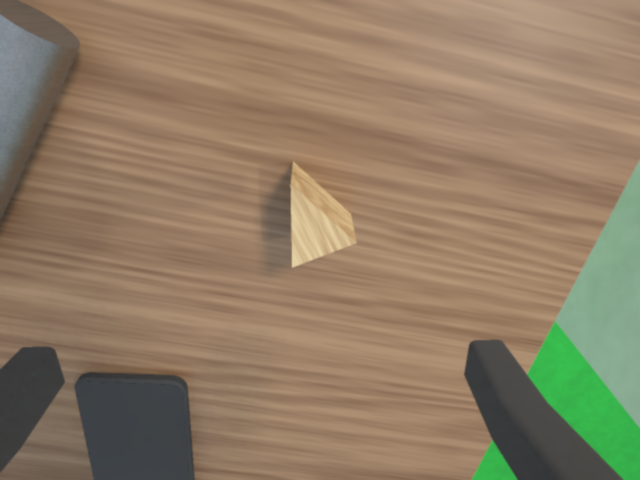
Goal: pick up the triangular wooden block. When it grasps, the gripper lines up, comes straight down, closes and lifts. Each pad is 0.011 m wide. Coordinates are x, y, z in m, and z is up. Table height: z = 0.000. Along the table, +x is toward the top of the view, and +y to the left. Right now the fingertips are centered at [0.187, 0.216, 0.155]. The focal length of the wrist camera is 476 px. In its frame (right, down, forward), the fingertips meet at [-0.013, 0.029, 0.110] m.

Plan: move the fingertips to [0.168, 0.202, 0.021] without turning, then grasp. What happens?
It's held firmly, and lifts cleanly.

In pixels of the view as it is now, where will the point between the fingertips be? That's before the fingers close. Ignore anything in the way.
[315, 216]

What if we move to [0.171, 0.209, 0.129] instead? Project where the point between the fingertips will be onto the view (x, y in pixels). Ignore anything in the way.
[299, 350]

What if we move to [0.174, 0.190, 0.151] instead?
[373, 394]
